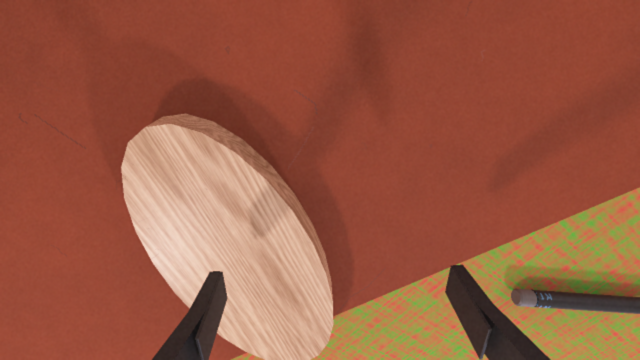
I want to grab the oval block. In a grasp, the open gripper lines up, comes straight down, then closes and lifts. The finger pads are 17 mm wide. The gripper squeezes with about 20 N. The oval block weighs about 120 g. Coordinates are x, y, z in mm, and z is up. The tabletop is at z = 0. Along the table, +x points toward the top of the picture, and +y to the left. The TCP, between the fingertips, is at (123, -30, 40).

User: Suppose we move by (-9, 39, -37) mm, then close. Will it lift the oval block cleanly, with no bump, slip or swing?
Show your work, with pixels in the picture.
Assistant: Open fingertips: (175, 251) and (353, 246)
Their height above the table: 3 mm
Way in: a finger hits the oval block at (160, 257).
Answer: No
